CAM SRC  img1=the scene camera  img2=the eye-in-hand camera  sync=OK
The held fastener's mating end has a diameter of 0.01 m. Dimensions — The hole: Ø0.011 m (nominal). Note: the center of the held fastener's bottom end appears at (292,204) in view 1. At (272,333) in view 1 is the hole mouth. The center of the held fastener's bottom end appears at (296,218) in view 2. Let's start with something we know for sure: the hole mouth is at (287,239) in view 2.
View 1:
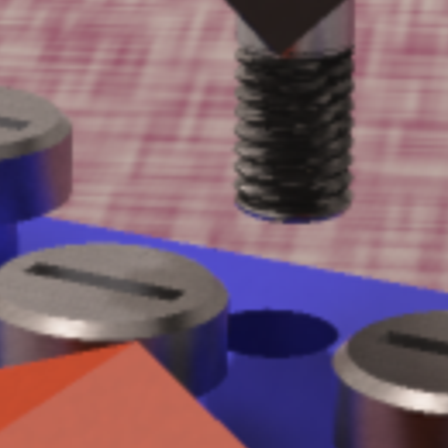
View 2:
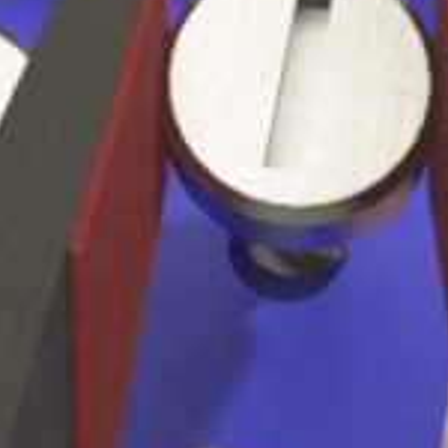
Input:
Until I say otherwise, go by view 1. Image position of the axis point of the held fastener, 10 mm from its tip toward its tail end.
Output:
(294,89)

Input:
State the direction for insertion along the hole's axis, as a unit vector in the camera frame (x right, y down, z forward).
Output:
[0.02, 0.97, 0.26]

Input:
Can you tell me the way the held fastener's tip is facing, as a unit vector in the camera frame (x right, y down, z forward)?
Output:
[0.02, 0.97, 0.26]

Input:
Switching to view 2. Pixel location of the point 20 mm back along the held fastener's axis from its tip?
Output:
(298,136)

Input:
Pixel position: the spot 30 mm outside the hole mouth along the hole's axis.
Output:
(287,122)

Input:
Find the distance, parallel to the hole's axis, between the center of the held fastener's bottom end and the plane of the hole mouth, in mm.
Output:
11 mm

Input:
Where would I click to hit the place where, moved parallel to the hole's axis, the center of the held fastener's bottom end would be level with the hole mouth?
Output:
(296,255)

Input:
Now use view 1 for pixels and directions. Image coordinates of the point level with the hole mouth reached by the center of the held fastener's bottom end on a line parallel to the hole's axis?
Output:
(291,331)

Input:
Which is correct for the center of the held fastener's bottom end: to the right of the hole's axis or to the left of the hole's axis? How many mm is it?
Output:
2 mm right

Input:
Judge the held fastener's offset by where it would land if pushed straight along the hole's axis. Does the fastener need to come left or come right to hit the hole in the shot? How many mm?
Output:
Left, 2 mm

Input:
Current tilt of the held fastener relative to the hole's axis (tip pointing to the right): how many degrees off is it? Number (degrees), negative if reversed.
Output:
0

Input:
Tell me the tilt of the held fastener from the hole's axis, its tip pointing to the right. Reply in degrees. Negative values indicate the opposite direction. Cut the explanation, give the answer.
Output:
0
